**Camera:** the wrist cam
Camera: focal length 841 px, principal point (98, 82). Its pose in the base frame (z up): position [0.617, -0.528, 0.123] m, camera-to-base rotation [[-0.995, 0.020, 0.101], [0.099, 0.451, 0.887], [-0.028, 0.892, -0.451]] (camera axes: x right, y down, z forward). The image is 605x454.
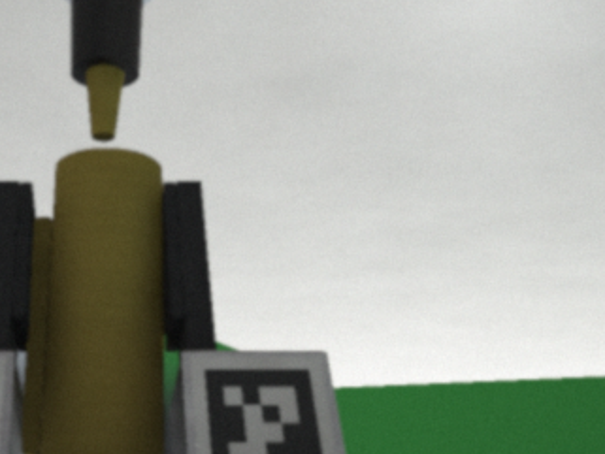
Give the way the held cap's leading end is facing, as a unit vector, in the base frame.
[0.00, 0.01, -1.00]
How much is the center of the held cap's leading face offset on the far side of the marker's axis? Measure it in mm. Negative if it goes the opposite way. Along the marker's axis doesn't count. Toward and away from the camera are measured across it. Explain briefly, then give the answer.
Leading end at (108, 167), marker at (103, 137)
Gap along the axis ≈ 3.0 mm
Pushed straight on, it lands at (109, 148)
Its miss has a component of 11.4 px away from the camera
Scale that way ≈ 2.62 px/mm
Offset = 11.4 / 2.62 = 4.4 mm
Final answer: 4.4
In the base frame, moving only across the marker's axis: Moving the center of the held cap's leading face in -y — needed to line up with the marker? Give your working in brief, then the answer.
Move right ≈ -0.9 mm, along [-0.99, 0.10, 0.00]
Move away from the camera ≈ -4.4 mm, along [0.10, 0.99, 0.00]
y: -0.9 × 0.1 + -4.4 × 0.99 = -4.4 mm
Final answer: Yes
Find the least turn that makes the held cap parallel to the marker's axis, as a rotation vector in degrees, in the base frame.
[-1, 0, 0]
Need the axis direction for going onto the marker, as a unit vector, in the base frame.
[0.00, 0.00, -1.00]
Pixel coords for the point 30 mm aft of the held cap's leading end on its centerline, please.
(103, 379)
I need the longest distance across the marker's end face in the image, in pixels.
24 px
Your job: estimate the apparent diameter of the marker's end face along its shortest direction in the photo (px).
9 px
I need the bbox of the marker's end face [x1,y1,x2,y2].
[91, 132, 115, 141]
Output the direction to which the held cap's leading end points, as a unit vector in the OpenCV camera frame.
[0.03, -0.89, 0.46]
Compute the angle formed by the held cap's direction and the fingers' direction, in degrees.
12 deg
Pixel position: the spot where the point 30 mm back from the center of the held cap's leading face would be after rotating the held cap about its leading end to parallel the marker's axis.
(103, 380)
